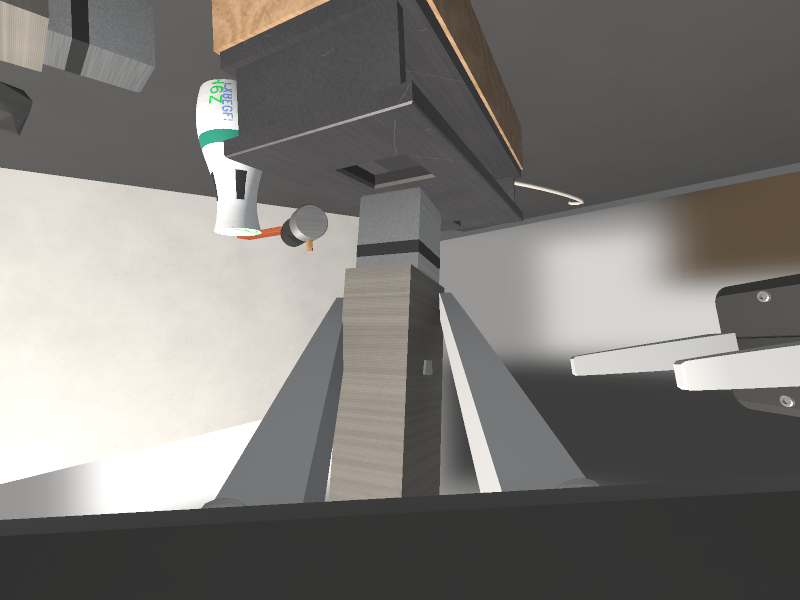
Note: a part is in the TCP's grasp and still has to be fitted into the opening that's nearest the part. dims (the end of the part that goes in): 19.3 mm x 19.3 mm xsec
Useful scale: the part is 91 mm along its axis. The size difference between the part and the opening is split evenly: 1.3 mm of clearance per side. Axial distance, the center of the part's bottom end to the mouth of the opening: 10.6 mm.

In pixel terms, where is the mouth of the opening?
(387, 173)
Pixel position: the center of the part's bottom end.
(402, 204)
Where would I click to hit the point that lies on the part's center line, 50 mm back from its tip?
(395, 365)
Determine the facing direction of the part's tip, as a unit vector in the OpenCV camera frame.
[0.04, -0.98, 0.18]
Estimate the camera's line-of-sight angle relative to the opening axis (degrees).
71.5°
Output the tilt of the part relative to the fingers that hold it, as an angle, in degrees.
52.6°
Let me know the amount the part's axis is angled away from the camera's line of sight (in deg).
65.7°
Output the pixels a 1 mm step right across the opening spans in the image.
3.1
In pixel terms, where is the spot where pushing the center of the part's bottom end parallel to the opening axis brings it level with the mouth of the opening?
(401, 170)
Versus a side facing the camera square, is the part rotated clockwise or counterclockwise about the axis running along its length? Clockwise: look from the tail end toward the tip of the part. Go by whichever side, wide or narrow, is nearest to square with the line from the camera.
counterclockwise
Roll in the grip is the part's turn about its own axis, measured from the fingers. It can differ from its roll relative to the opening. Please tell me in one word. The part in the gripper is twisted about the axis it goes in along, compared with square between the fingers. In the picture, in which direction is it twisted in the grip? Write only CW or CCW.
CCW
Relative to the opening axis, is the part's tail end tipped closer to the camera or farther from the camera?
closer
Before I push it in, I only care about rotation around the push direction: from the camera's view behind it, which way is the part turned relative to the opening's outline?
Clockwise
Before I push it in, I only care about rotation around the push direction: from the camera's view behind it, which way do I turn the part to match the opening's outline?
Counterclockwise
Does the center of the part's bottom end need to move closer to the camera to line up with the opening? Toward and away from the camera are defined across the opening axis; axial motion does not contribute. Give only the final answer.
no
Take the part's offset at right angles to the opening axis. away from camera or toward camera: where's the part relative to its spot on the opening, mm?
toward camera, 2.4 mm
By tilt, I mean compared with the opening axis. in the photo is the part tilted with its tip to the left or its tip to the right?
right
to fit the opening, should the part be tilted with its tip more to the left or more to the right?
left
